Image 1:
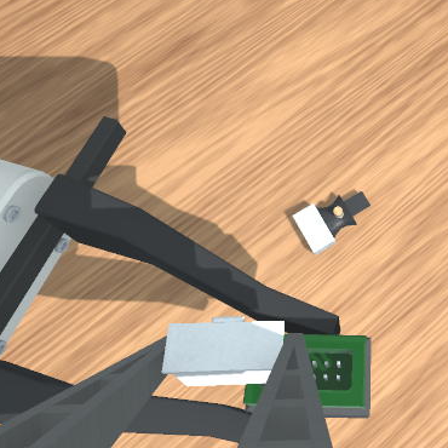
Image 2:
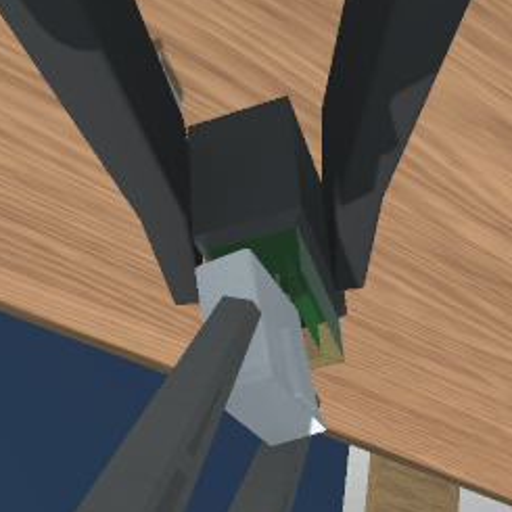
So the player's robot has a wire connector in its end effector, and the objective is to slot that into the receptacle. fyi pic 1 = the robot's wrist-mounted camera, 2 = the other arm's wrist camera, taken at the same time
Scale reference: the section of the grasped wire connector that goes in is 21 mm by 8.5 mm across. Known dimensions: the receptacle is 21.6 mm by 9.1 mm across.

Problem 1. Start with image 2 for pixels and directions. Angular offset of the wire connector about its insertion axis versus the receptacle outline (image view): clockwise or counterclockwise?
counterclockwise
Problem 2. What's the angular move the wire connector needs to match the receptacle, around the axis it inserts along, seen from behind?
4 degrees clockwise
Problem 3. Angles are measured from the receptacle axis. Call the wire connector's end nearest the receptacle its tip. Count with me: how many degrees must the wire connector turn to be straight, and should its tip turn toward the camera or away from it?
5 degrees, away from the camera.
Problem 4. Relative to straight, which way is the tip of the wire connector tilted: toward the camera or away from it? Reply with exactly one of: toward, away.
toward
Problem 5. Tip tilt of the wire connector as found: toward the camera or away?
As found, the tip is tilted 5° toward the camera.
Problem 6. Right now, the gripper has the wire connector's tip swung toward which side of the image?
Left
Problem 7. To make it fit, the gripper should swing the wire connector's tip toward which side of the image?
Right
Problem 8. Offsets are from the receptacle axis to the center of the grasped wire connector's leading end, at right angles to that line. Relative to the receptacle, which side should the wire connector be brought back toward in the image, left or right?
Right
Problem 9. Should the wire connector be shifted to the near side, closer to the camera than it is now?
No
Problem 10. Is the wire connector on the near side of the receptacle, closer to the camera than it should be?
Yes
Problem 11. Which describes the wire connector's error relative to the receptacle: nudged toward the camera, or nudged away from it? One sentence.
It's nudged toward the camera.
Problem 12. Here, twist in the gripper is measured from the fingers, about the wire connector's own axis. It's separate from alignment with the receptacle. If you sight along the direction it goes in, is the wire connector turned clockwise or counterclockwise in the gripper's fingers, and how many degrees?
Counterclockwise, 2 degrees
